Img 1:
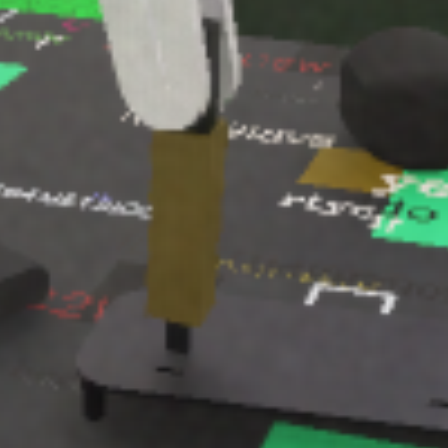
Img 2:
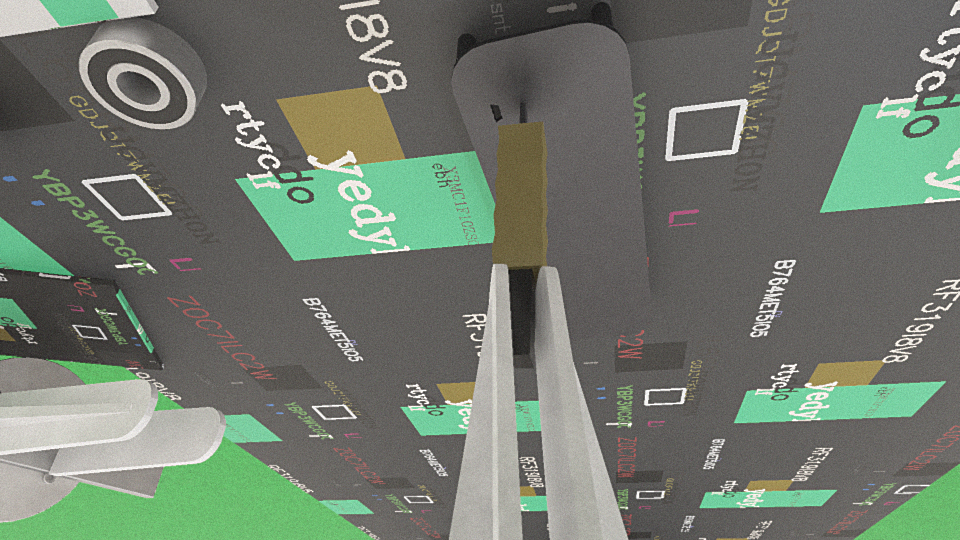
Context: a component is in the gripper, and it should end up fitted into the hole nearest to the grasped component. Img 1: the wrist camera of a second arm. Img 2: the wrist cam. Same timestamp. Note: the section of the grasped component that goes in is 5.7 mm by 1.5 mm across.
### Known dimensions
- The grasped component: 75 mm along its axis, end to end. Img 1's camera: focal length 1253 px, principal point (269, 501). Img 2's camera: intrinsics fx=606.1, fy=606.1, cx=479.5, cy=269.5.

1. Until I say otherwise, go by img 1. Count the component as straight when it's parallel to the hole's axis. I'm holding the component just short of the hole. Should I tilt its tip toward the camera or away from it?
Toward the camera.

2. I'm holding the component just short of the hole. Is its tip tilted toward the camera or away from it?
Away from the camera.

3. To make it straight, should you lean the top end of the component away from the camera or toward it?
away

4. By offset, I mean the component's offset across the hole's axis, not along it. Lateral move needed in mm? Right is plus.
-2.2 mm

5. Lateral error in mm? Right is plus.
2.2 mm

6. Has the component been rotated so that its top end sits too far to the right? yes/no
yes

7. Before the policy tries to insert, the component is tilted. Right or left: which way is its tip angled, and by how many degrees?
Left, 3.8 degrees

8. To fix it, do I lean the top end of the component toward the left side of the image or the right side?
Left side

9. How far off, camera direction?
7.5 mm too far from the camera.
